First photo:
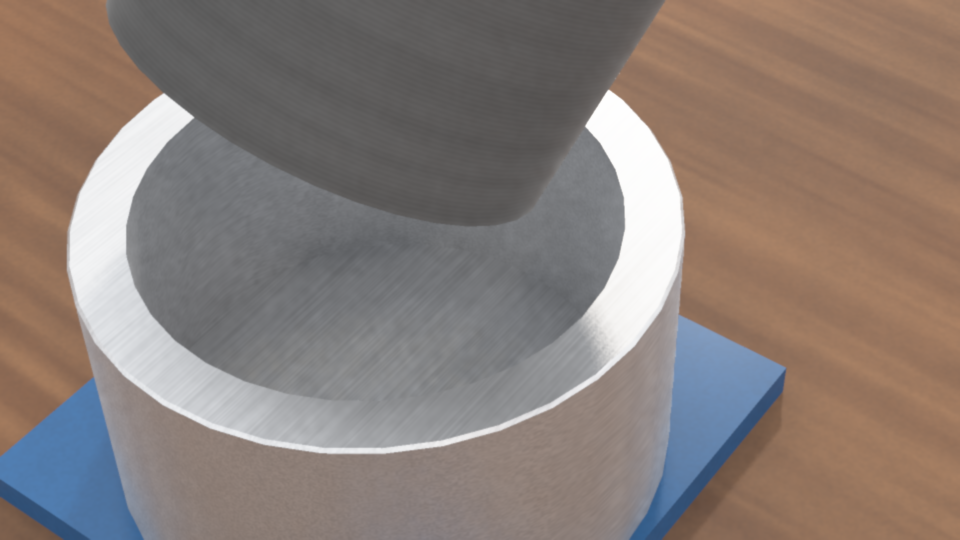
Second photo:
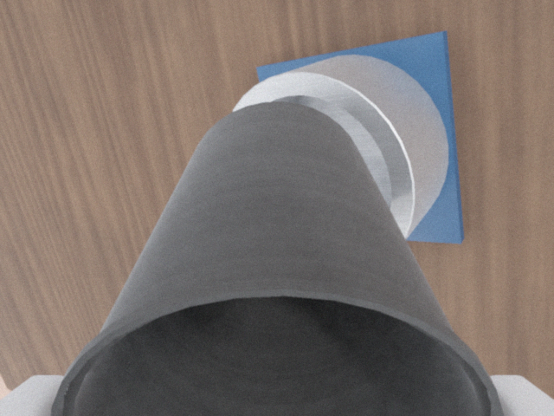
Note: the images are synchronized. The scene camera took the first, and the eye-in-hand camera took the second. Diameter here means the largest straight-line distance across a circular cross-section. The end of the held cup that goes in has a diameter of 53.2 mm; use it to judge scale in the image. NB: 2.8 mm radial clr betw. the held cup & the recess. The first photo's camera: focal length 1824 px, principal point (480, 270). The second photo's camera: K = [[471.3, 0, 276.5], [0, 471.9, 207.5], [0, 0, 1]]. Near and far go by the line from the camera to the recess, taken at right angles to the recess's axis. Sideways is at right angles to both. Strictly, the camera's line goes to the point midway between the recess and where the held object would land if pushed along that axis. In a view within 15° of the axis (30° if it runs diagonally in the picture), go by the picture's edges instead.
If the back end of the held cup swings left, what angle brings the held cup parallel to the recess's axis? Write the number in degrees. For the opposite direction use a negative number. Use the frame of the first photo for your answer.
29
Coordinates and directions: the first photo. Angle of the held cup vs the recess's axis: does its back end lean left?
No
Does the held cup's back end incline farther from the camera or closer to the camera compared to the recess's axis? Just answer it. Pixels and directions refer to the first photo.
Farther
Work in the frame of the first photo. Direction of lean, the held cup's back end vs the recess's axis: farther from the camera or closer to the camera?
Farther
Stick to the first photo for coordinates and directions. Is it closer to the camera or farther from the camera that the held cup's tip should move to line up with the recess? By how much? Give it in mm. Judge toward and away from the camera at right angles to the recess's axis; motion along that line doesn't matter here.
4 mm closer
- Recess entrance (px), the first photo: (376, 211)
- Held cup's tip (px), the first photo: (330, 89)
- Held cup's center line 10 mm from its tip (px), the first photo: (367, 13)
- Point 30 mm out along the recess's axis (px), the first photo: (358, 6)
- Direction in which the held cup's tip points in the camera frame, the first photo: [-0.44, 0.80, 0.40]
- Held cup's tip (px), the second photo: (277, 186)
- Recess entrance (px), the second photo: (306, 184)
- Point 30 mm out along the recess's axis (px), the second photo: (254, 220)
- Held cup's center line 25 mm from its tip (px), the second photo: (277, 232)
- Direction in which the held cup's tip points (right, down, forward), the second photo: [0.00, -0.52, 0.86]
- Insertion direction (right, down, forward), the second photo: [0.54, -0.38, 0.75]
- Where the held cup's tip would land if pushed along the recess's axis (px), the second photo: (303, 169)
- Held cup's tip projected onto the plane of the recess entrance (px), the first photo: (341, 194)
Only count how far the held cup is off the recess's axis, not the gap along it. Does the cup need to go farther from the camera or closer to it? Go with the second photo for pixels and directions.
Farther from the camera, by 2 mm.
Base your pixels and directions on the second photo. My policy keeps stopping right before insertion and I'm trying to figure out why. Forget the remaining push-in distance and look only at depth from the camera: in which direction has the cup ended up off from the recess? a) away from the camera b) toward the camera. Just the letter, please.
b
